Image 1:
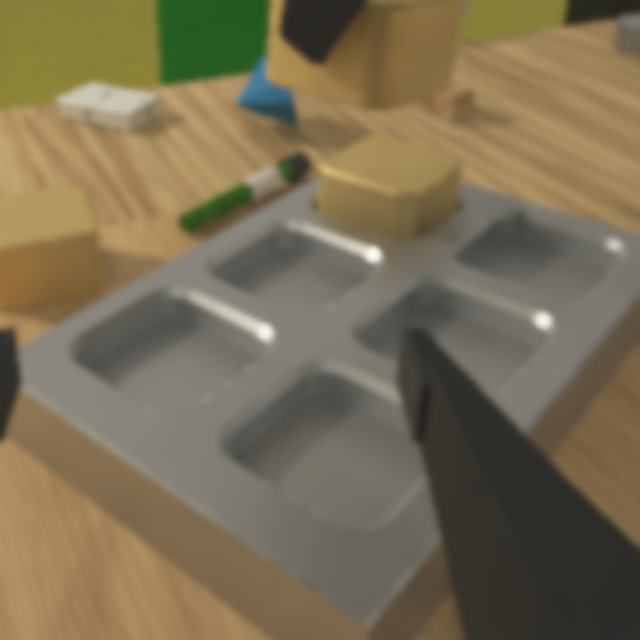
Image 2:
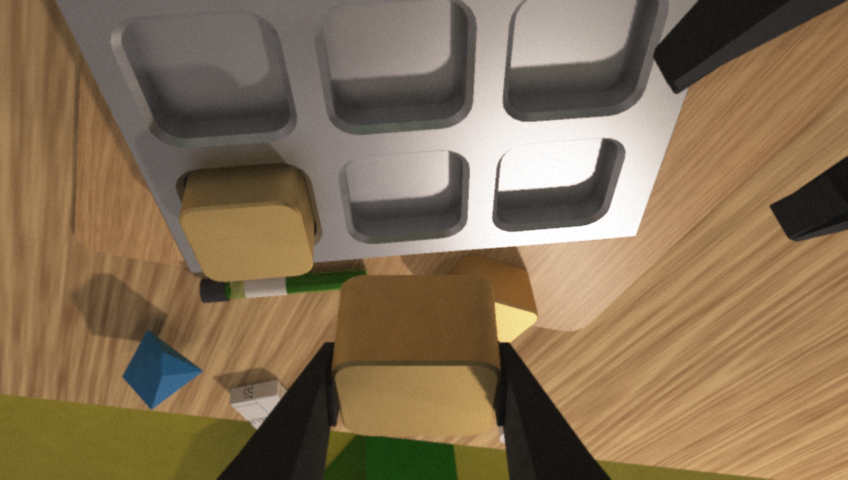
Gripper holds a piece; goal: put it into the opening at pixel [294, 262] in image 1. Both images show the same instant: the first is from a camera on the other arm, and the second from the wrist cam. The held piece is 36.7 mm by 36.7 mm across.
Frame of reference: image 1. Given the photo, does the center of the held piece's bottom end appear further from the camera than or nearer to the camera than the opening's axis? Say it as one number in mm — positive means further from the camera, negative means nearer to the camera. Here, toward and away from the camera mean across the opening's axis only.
-10

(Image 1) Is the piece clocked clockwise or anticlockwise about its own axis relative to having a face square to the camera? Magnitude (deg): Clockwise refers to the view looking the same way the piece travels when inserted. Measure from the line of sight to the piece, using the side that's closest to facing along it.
clockwise, 33 degrees

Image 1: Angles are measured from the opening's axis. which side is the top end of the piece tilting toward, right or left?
right

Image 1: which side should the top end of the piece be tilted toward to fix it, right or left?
left

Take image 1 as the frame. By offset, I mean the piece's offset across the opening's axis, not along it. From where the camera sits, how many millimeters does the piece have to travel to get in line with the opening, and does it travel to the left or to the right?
16 mm, to the left

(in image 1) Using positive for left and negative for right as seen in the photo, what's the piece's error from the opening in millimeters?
-16 mm

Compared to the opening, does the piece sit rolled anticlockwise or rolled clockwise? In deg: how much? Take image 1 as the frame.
clockwise, 1 degree

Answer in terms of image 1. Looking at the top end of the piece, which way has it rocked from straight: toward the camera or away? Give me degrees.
Away from the camera, 4°
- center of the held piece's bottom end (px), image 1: (358, 84)
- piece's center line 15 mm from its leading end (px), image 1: (365, 24)
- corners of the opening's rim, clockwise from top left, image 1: (201, 267), (283, 218), (387, 258), (308, 316)
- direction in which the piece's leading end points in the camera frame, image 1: [-0.04, 0.92, 0.39]
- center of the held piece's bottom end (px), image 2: (417, 316)
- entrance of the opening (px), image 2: (406, 200)
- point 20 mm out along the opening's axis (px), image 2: (410, 246)
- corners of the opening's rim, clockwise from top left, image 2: (341, 162), (464, 153), (461, 233), (354, 242)
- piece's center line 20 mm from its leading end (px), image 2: (416, 388)
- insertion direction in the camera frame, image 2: [-0.09, -0.76, 0.64]
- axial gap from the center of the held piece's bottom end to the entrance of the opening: 59 mm
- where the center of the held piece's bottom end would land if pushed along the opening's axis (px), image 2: (401, 159)
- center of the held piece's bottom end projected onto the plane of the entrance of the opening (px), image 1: (349, 283)
